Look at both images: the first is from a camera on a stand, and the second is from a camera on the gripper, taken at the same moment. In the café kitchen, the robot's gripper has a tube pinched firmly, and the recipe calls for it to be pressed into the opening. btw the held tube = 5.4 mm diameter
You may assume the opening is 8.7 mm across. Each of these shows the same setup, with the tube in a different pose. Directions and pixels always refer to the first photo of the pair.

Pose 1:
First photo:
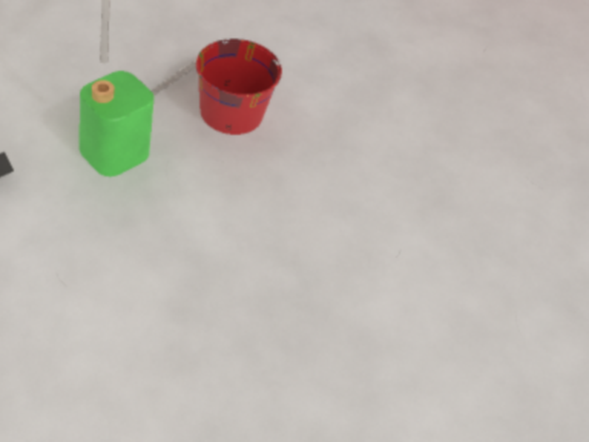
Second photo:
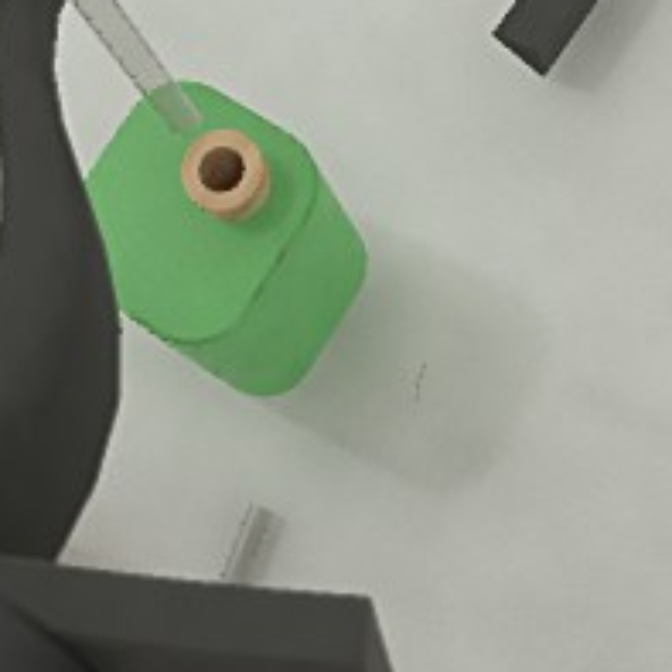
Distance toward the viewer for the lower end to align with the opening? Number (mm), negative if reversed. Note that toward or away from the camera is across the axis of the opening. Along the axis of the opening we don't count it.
0.0
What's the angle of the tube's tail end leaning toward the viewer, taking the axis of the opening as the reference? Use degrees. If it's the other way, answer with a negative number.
0.0
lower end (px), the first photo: [103, 60]

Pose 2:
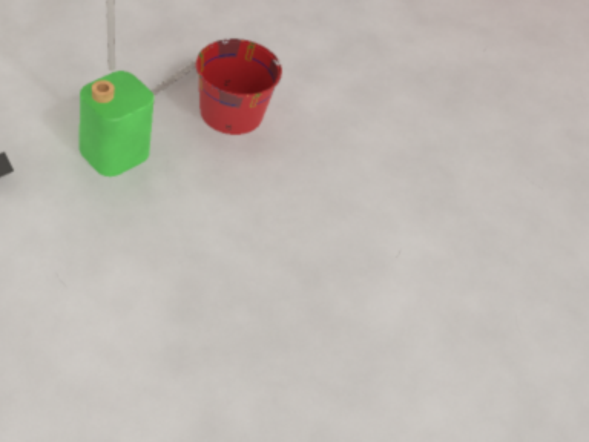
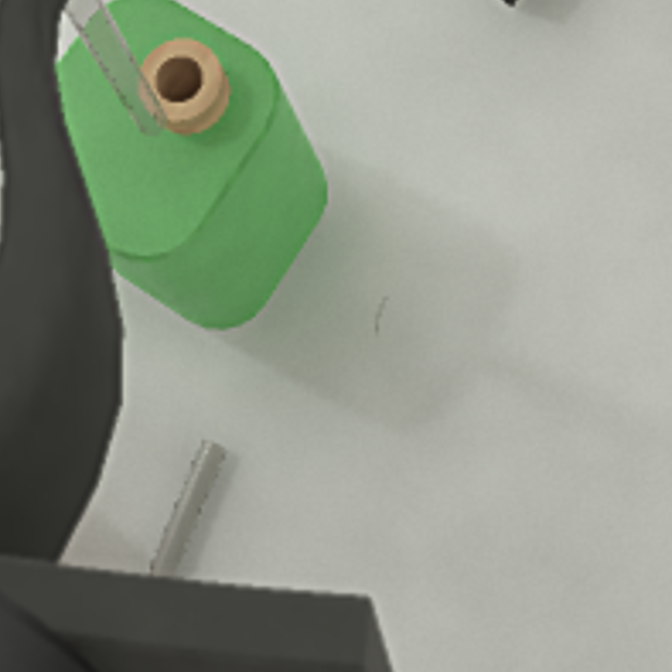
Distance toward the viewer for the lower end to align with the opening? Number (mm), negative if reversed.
9.7
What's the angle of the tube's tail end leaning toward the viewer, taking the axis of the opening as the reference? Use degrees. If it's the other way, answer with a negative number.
-1.3
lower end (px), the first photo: [111, 68]

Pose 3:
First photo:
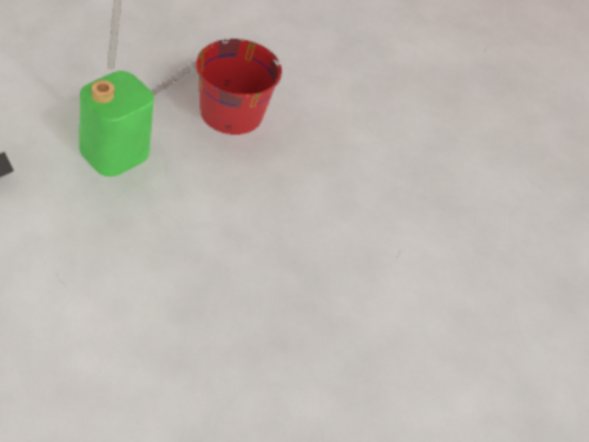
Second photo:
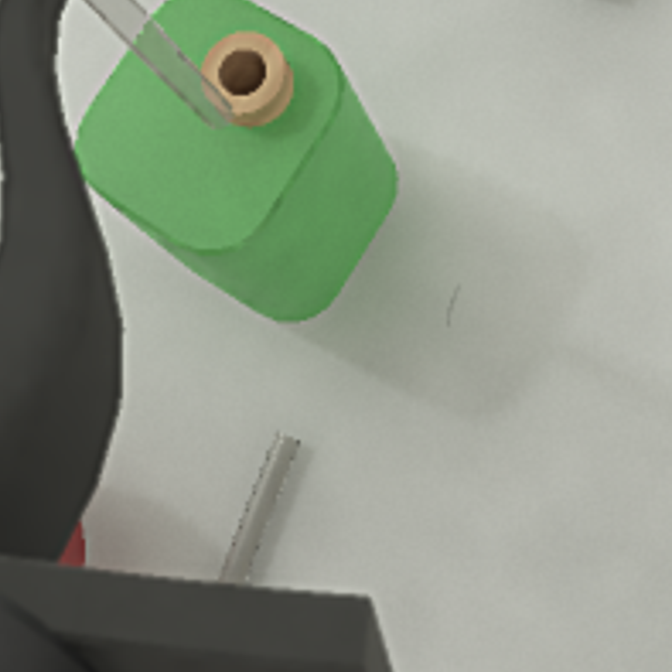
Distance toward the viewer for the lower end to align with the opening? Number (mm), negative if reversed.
10.2
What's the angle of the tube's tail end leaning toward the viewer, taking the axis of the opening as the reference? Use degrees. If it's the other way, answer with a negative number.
0.3
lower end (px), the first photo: [110, 66]

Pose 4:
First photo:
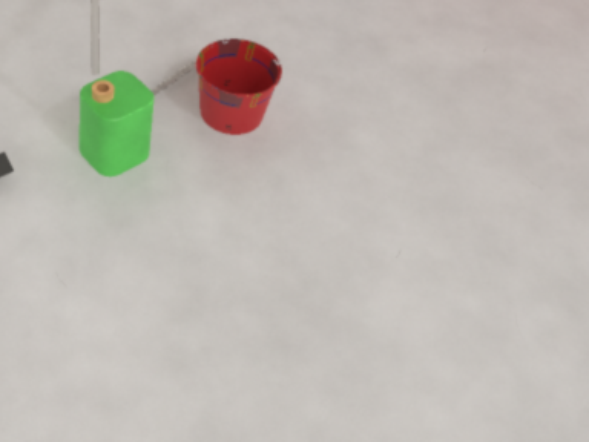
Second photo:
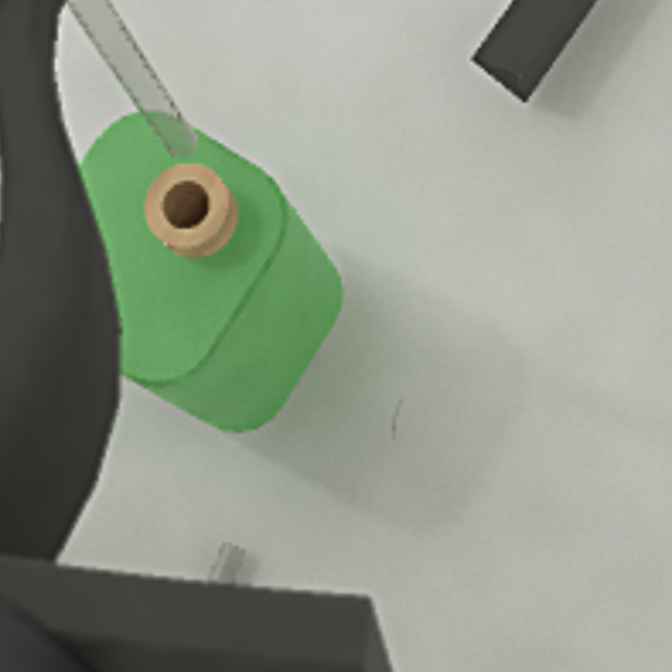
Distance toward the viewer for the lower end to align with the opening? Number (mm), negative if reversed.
-3.4
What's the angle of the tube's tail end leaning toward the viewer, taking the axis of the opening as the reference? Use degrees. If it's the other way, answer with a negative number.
2.7
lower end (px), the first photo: [95, 72]
